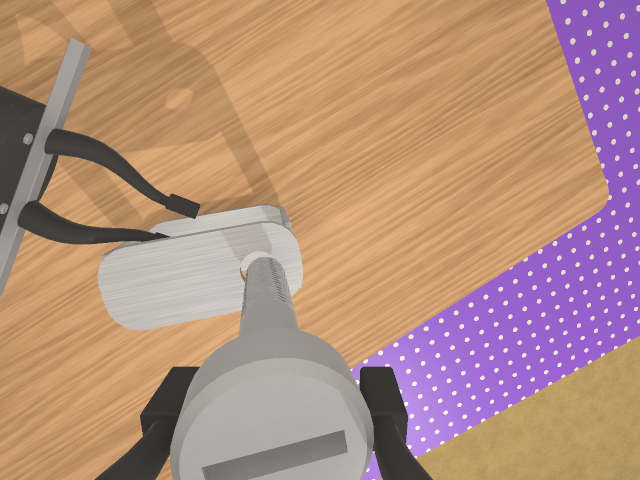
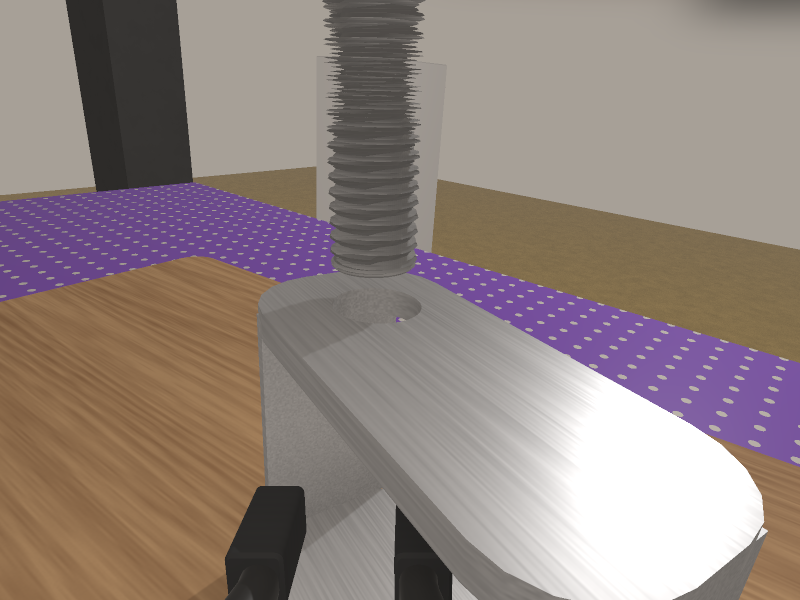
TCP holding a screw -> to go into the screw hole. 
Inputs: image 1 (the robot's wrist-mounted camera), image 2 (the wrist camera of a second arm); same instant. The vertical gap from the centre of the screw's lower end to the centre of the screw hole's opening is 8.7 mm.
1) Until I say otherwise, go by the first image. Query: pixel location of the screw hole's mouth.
(259, 269)

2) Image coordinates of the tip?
(265, 274)

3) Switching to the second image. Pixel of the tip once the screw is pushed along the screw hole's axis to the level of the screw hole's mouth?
(372, 299)

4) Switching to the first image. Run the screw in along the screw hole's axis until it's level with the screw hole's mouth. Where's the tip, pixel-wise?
(265, 269)

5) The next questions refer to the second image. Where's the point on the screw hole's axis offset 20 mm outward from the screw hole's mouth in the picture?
(380, 218)

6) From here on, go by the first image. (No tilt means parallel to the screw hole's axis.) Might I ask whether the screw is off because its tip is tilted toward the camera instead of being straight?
No

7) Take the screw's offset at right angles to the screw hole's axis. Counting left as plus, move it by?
3.2 mm

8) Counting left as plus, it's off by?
-3.2 mm

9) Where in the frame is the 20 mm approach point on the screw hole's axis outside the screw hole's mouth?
(259, 282)

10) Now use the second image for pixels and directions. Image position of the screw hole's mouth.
(376, 304)

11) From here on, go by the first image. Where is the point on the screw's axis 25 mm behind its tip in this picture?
(266, 290)

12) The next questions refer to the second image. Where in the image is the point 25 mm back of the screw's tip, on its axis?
(373, 151)

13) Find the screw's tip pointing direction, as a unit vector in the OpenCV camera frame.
[-0.03, 0.92, 0.39]

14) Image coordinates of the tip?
(373, 264)

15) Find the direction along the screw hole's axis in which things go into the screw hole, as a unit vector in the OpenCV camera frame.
[-0.06, 0.92, 0.38]
